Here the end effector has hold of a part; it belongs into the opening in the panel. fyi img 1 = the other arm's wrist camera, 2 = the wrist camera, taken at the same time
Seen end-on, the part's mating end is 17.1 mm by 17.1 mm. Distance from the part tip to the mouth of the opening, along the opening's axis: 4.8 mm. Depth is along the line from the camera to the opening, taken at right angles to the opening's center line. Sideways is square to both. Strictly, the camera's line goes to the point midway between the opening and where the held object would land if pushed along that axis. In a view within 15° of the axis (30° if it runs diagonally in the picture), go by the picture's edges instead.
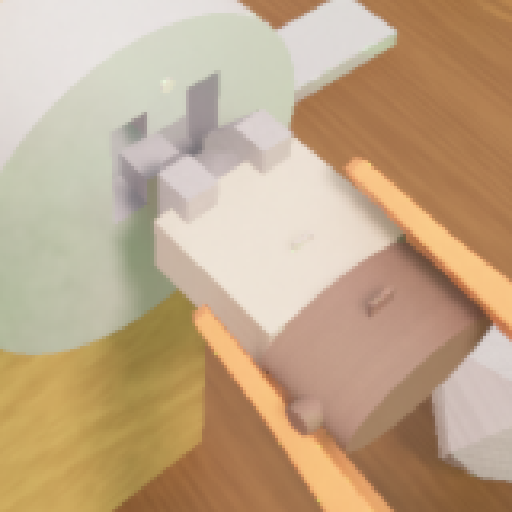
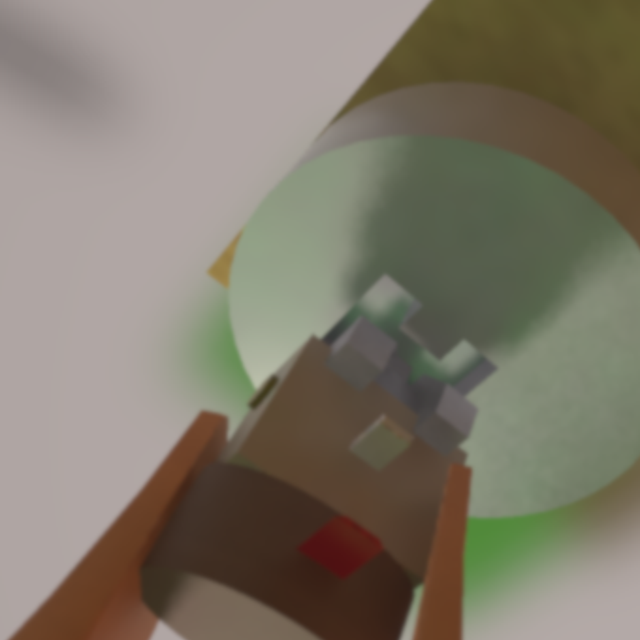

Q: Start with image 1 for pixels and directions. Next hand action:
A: It's lined up and straight, so push it straight in.

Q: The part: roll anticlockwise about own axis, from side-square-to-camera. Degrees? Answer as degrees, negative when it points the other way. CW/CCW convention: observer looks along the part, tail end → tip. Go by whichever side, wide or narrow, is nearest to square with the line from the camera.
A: -30

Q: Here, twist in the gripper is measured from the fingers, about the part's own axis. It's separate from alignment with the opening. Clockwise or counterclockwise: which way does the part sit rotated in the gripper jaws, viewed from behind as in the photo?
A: Clockwise
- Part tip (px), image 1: (191, 168)
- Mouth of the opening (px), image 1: (166, 147)
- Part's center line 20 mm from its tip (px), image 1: (298, 265)
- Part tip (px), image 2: (387, 383)
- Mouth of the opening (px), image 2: (399, 362)
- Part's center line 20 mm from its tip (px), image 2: (334, 494)
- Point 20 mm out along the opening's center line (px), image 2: (351, 466)
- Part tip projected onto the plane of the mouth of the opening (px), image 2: (398, 361)
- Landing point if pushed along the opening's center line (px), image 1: (167, 146)
